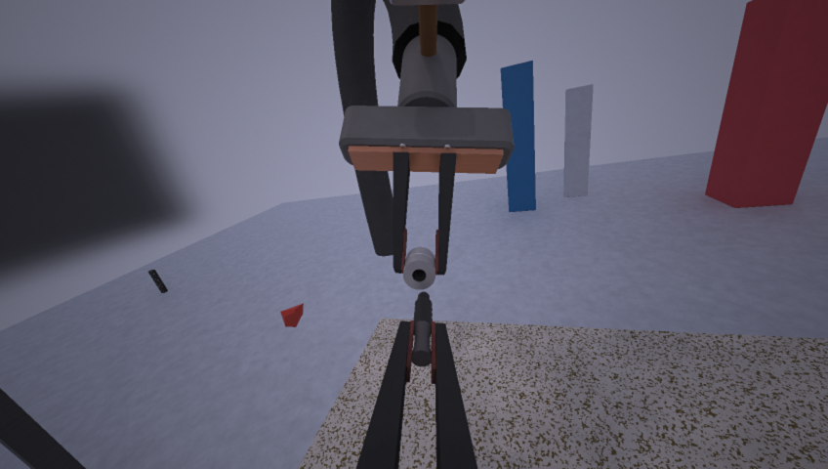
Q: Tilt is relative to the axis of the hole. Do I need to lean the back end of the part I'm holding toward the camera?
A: Yes.

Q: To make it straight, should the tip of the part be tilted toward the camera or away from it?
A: The tip should be tilted 3° away from the camera.

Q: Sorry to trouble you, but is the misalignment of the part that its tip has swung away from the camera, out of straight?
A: No

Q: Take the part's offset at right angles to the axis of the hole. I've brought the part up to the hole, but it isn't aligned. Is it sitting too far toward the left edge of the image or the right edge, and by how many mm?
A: The right edge, 4 mm

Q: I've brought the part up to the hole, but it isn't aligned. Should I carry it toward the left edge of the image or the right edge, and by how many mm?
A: The left edge, 4 mm

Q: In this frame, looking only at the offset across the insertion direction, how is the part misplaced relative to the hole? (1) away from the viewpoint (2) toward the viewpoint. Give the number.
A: 1

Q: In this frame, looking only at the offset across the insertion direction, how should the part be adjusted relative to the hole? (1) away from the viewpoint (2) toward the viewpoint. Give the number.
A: 2
